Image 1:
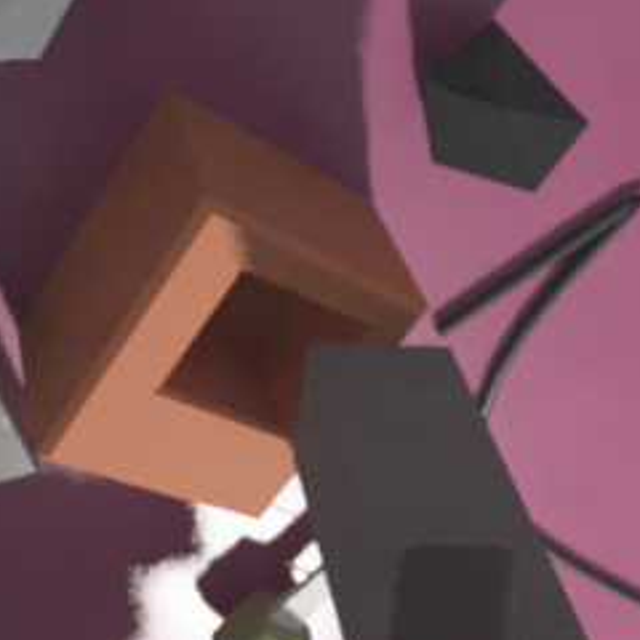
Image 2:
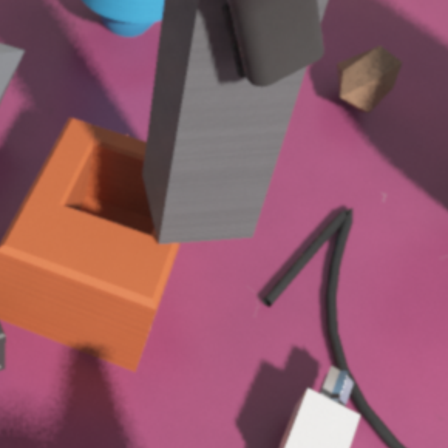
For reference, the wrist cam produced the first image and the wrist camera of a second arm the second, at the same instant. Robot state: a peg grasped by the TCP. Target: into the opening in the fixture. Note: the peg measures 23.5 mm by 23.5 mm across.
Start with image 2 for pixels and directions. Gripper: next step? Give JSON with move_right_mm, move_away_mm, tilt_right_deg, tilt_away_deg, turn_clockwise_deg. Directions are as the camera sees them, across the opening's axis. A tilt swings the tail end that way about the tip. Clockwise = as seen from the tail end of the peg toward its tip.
{"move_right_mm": -19.7, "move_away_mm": 1.1, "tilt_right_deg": 4, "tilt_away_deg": 0, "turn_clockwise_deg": 27}
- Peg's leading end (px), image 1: (370, 402)
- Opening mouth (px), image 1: (267, 360)
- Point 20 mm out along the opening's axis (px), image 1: (298, 443)
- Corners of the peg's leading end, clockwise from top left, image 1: (309, 342), (450, 346), (424, 456), (292, 457)
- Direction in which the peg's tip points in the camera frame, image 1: [-0.32, -0.67, 0.68]
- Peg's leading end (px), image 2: (195, 204)
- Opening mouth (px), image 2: (121, 185)
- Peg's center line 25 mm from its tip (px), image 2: (210, 135)
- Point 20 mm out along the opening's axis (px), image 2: (132, 132)
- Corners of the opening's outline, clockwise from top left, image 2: (94, 142), (176, 168), (151, 233), (64, 202)
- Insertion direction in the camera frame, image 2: [-0.04, 0.64, 0.76]
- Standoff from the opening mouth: 1.2 mm
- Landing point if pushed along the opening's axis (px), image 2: (194, 207)
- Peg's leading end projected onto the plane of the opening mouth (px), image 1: (368, 398)
